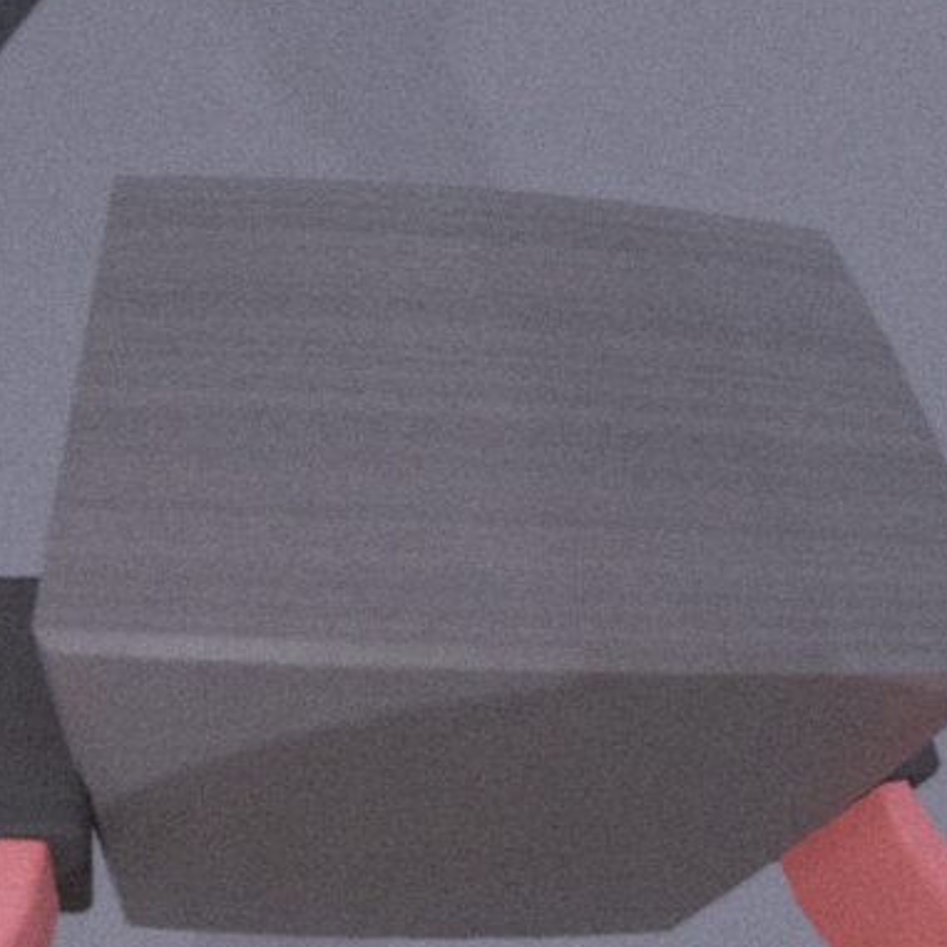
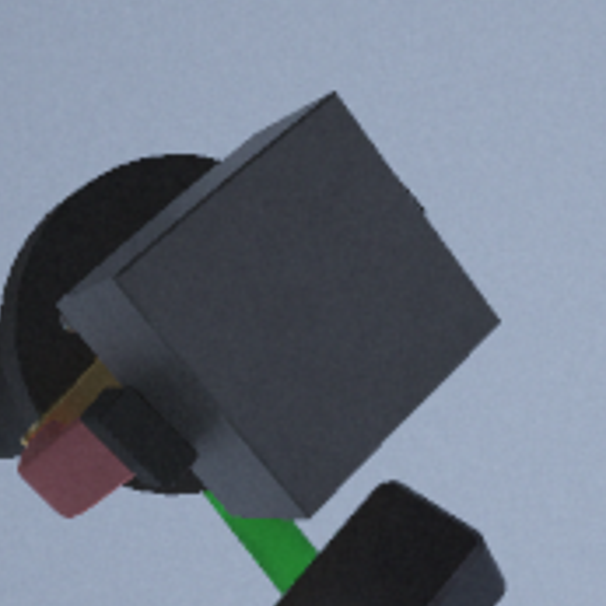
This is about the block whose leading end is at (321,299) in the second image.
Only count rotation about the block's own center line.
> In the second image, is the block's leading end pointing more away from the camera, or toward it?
Toward
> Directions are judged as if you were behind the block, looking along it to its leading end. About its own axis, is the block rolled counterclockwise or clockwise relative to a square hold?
Counterclockwise
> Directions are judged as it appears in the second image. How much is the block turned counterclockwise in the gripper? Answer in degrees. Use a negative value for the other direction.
-5
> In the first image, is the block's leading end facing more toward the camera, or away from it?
Away
